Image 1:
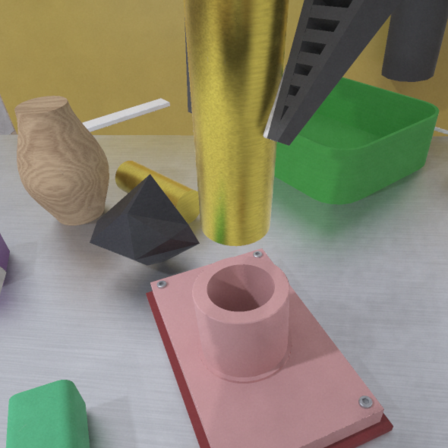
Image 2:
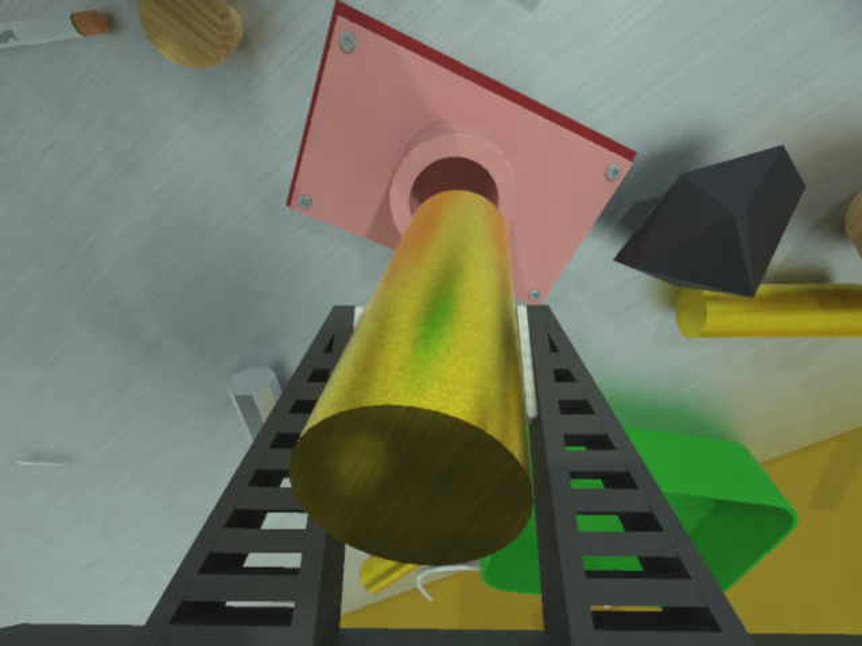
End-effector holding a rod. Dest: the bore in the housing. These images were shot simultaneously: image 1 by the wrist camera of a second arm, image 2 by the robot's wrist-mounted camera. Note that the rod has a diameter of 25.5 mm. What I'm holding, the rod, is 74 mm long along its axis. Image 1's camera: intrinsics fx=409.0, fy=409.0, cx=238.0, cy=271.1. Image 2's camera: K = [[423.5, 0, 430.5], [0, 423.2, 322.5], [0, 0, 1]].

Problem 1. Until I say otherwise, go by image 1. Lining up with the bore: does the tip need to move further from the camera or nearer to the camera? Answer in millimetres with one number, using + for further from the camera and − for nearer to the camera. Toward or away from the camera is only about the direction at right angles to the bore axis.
0
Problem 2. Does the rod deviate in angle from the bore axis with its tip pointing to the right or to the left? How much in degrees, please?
3° left
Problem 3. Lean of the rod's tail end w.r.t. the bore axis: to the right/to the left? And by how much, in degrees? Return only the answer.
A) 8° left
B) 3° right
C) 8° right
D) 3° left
B
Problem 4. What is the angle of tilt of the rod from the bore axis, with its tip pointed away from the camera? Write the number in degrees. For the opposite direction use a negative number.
5
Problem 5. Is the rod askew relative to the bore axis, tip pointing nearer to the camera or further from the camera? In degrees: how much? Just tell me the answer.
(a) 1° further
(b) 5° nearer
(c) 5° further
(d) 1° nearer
c
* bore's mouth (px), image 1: [240, 286]
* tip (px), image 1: [235, 222]
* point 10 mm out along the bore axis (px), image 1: [239, 268]
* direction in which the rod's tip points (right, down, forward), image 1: [-0.01, 0.69, 0.73]
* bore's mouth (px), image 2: [453, 203]
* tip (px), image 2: [456, 241]
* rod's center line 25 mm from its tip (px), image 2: [448, 285]
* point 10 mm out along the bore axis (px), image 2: [454, 214]
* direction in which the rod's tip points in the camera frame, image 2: [0.12, -0.52, 0.84]
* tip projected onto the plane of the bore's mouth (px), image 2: [453, 202]
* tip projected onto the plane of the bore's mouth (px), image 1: [240, 287]
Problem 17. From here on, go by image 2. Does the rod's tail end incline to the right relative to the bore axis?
no
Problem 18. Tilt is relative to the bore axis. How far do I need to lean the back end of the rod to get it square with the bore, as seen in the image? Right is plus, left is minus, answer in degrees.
6°
